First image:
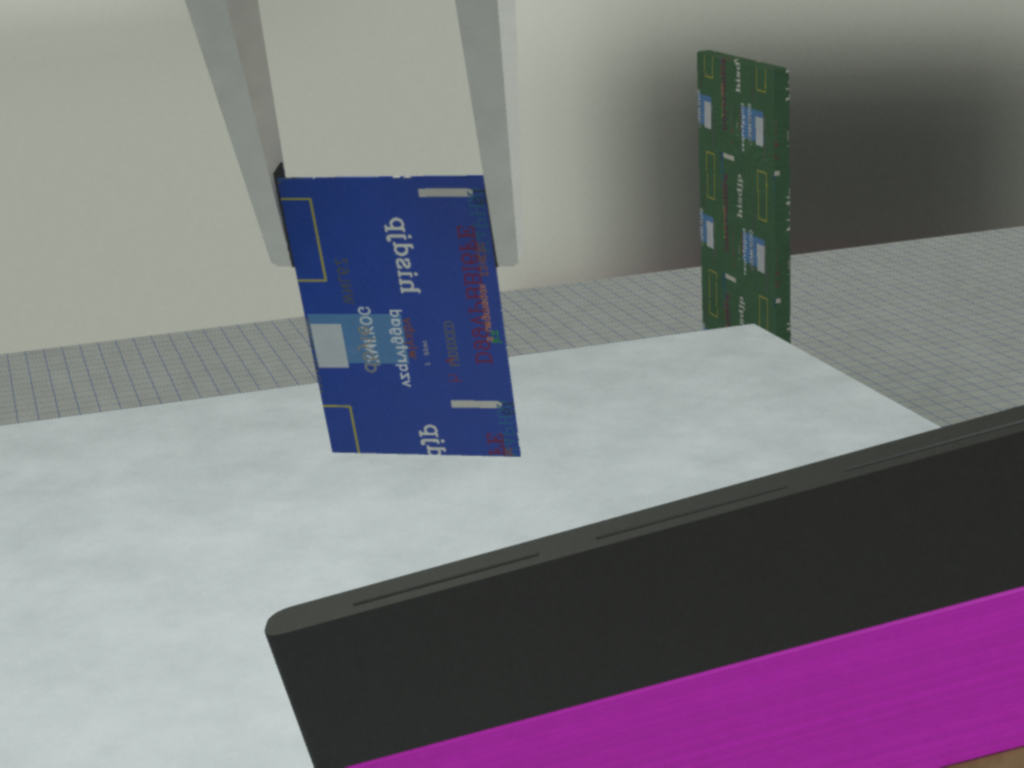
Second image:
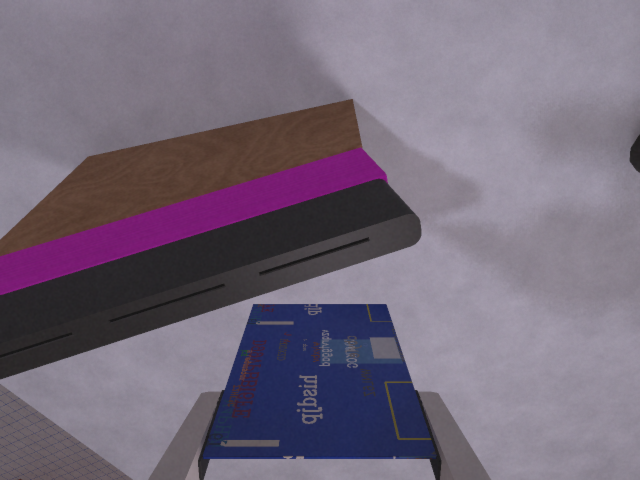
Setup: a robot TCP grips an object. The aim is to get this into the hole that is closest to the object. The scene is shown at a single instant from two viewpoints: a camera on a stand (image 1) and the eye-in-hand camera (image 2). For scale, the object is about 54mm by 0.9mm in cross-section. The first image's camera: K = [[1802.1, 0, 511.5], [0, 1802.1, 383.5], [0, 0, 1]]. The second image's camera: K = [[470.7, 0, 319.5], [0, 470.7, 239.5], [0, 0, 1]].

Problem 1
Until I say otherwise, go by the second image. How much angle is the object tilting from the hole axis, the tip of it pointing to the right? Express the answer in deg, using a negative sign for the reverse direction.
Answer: +8.0
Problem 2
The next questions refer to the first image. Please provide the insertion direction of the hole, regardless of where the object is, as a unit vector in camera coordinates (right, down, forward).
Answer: [0.28, 0.92, 0.28]
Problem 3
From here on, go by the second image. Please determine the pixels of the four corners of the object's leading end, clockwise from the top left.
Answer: [256, 303], [382, 303], [382, 305], [256, 305]
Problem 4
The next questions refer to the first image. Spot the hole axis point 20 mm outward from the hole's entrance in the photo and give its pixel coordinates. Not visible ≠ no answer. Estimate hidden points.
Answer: [424, 516]
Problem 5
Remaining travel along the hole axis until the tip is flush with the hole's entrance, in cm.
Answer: 3.83 cm
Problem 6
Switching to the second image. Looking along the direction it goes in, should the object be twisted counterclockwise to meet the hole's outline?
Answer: Yes.
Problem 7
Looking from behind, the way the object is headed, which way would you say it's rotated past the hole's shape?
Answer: Clockwise.
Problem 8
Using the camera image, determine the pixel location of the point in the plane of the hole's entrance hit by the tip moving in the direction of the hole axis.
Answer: [301, 256]
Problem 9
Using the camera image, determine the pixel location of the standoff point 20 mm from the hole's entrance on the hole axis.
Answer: [324, 279]
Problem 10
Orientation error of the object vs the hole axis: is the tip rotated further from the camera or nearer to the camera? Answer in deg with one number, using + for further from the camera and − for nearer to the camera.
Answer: +17.2
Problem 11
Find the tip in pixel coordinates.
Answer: [319, 304]
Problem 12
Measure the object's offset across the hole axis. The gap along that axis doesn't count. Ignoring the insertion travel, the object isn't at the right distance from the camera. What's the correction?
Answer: Move it farther from the camera.
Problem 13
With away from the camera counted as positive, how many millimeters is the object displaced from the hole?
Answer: -2.9 mm
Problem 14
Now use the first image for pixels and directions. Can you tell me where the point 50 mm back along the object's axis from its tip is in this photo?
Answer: [399, 299]
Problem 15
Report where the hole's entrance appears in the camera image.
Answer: [445, 579]
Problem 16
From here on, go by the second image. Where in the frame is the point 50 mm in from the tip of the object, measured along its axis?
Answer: [319, 372]
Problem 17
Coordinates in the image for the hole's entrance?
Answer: [314, 256]
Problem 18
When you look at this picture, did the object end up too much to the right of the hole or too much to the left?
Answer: left
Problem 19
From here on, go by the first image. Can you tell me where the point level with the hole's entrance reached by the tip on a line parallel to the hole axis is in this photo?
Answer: [465, 577]
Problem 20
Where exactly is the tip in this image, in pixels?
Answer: [425, 454]
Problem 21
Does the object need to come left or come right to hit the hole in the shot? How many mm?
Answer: Left, 5.7 mm
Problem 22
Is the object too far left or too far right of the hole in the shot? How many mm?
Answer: Right, 5.7 mm
